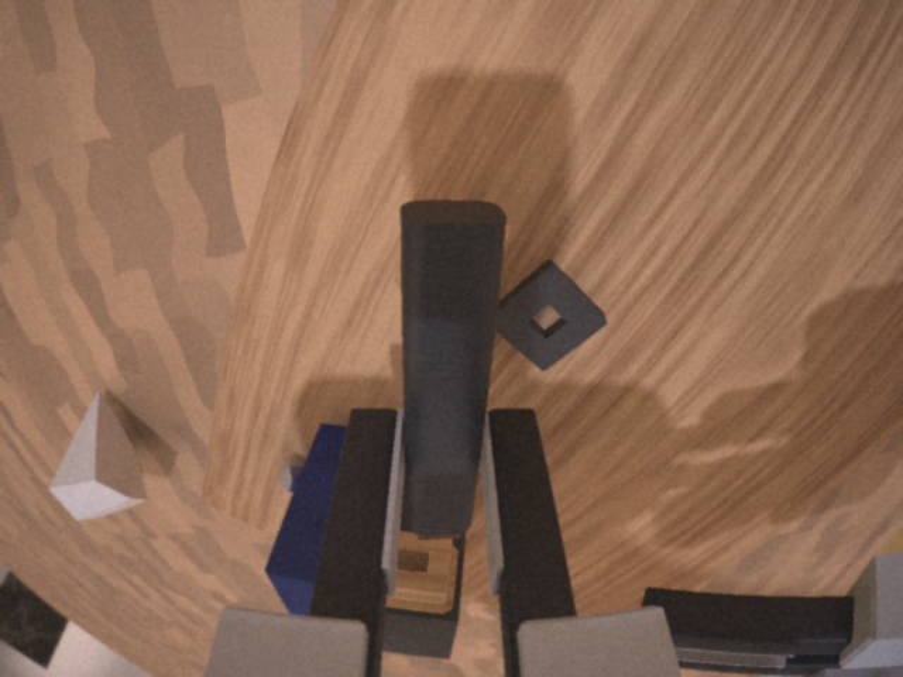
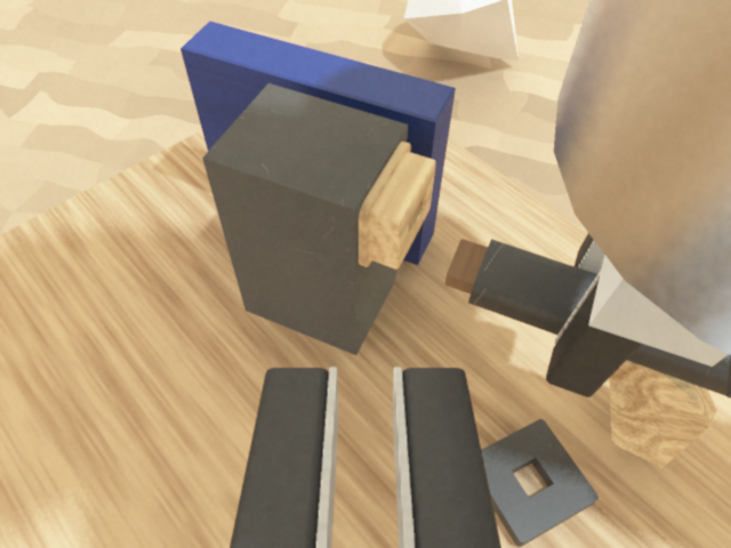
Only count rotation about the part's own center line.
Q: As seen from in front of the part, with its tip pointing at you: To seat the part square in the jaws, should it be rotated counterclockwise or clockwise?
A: Counterclockwise
